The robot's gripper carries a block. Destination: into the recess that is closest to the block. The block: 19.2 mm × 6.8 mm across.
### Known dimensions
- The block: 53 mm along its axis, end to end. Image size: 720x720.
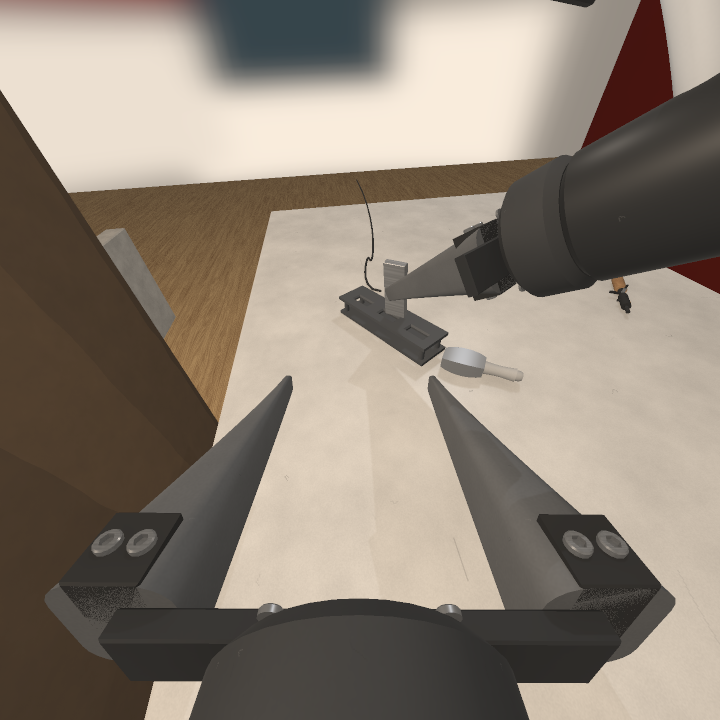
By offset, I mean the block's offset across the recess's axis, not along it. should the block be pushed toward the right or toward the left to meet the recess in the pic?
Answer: toward the left
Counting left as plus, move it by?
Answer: 8 mm
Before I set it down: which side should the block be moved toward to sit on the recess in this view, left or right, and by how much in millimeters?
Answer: Left, 8 millimeters
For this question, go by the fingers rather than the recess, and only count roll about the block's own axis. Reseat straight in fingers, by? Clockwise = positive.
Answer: +18.4°
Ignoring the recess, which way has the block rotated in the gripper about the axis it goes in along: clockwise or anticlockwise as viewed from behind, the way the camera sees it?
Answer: anticlockwise
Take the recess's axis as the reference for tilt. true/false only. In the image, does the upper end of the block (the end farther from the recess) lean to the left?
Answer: true
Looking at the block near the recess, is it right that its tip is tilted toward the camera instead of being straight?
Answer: No
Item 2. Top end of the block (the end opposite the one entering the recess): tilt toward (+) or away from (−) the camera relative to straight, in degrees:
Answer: 3.9°
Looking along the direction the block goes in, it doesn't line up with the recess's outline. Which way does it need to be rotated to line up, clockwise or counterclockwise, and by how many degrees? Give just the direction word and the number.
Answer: clockwise 18.4
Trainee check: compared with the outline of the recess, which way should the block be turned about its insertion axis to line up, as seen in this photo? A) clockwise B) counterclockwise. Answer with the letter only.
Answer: A
